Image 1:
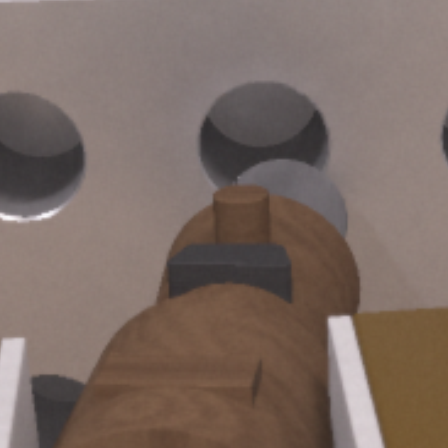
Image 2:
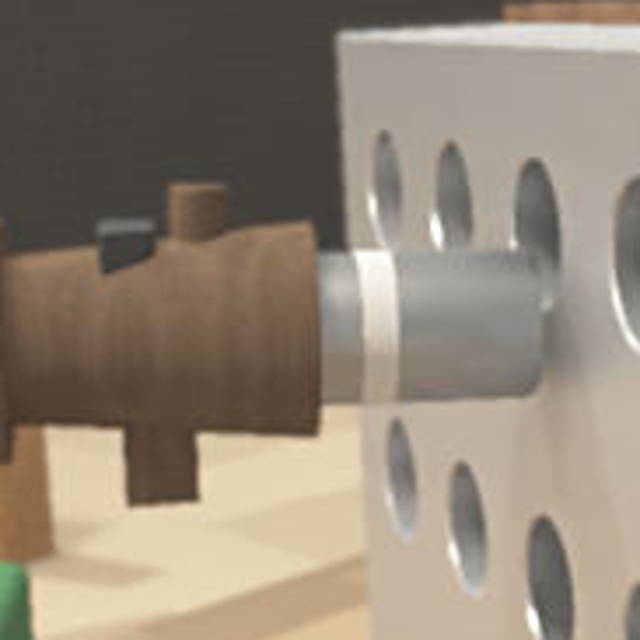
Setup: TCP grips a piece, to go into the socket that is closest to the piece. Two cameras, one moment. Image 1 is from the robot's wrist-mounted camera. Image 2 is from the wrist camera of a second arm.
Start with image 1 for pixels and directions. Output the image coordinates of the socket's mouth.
(263, 146)

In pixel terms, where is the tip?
(285, 217)

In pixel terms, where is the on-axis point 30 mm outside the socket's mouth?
(269, 240)

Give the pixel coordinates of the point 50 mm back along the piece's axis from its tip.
(224, 395)

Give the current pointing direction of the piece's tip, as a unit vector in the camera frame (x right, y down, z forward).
[0.11, -0.43, 0.90]

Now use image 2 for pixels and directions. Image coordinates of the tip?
(530, 322)

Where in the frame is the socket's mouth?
(534, 234)

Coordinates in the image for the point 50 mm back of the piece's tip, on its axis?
(43, 340)

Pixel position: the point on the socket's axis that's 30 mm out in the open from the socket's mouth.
(252, 257)

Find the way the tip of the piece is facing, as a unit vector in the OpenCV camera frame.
[0.99, -0.04, 0.12]

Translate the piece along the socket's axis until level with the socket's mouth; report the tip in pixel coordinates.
(545, 321)

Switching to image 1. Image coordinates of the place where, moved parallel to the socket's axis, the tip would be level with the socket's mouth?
(285, 212)

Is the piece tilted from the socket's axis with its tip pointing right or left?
right

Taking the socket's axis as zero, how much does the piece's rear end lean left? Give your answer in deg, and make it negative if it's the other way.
+9

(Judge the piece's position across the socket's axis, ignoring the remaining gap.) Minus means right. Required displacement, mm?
2.1 mm

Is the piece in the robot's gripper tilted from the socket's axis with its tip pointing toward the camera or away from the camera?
away

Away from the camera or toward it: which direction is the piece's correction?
Toward the camera.

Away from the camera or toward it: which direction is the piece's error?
Away from the camera.

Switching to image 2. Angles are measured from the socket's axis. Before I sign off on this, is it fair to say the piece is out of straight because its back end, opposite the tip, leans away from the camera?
Yes

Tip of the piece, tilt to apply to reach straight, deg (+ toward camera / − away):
-8°

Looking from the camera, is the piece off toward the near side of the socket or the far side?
Near side

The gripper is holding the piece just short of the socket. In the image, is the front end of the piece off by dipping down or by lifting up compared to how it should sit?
down

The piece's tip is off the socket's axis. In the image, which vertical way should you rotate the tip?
Up
